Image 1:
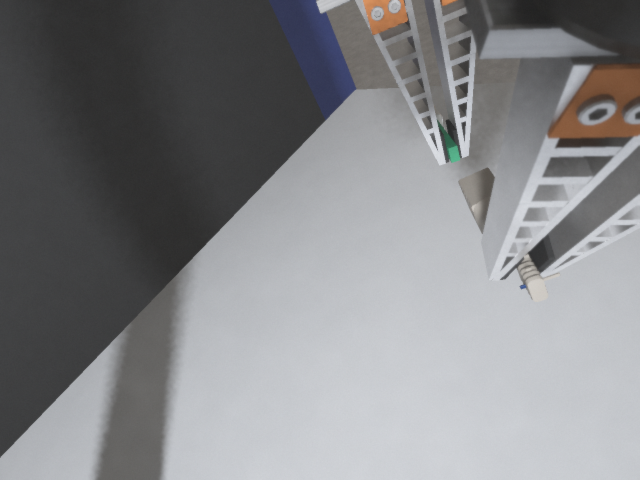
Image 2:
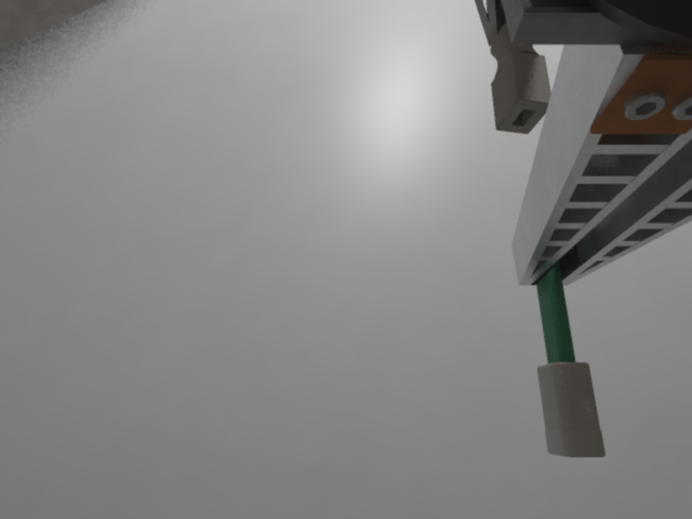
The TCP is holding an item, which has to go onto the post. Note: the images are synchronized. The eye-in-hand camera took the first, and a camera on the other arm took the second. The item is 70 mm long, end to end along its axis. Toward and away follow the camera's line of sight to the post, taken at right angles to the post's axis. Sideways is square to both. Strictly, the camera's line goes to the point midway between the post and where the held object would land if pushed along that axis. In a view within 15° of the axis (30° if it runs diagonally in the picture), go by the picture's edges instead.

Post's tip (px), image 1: (454, 154)
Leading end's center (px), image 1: (478, 189)
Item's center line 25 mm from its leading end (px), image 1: (495, 217)
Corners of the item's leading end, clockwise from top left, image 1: (457, 180), (488, 166), (499, 198), (470, 210)
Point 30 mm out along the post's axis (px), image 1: (469, 176)
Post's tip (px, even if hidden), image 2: (539, 222)
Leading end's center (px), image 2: (523, 118)
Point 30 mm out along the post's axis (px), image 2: (528, 150)
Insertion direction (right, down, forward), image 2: [0.00, 0.94, -0.33]
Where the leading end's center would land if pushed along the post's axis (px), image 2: (539, 222)
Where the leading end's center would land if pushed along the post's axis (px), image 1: (454, 154)

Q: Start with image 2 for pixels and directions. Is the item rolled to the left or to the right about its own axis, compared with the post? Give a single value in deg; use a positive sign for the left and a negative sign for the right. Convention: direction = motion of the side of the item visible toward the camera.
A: -8

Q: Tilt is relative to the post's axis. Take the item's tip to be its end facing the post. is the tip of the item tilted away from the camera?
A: no

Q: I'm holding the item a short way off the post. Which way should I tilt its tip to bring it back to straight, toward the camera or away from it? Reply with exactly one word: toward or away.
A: away

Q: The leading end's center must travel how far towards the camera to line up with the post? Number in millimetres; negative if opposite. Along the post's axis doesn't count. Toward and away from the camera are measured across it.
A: -0.1

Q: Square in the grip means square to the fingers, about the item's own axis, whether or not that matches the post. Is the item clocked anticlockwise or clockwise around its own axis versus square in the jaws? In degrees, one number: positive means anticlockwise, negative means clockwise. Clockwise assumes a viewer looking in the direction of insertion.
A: 28

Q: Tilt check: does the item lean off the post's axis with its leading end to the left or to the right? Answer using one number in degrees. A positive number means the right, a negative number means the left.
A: -1

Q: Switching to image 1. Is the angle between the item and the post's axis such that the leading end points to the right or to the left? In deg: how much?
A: 1° right

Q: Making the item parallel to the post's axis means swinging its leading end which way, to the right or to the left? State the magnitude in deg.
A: 1° left
